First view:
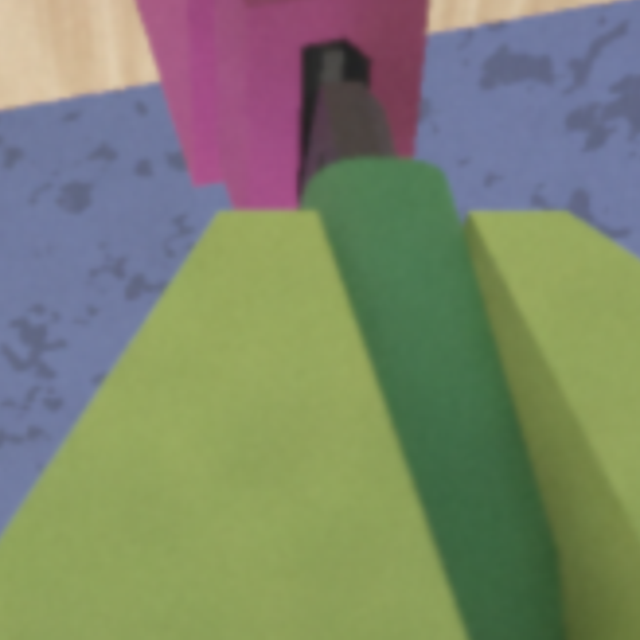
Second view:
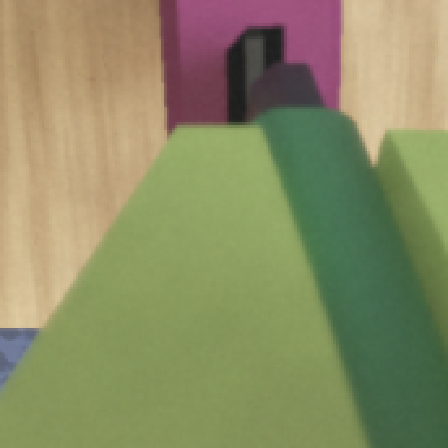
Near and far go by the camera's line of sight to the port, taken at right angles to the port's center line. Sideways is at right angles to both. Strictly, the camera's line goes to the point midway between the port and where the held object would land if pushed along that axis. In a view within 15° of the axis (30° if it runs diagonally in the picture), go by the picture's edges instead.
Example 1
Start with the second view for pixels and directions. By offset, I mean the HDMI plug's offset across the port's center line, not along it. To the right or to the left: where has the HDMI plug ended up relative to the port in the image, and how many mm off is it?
To the right, 1.0 mm
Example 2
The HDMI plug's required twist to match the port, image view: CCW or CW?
CCW
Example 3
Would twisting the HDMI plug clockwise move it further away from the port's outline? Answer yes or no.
Yes
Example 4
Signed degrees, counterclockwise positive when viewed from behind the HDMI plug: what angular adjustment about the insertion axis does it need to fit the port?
+6.8
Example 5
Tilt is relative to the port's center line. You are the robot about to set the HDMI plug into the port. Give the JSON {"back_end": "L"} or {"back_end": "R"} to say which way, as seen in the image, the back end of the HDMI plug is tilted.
{"back_end": "R"}
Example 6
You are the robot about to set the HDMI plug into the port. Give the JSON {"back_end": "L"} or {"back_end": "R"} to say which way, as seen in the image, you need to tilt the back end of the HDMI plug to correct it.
{"back_end": "L"}
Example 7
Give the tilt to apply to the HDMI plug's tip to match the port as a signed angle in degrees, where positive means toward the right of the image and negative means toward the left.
+7.3°
